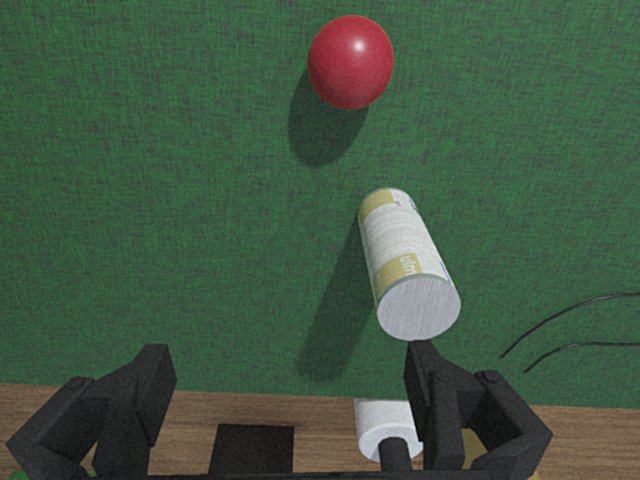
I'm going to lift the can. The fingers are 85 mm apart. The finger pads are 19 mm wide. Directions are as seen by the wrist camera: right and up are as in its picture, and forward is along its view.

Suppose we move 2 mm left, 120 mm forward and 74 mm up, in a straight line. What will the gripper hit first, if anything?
Nothing
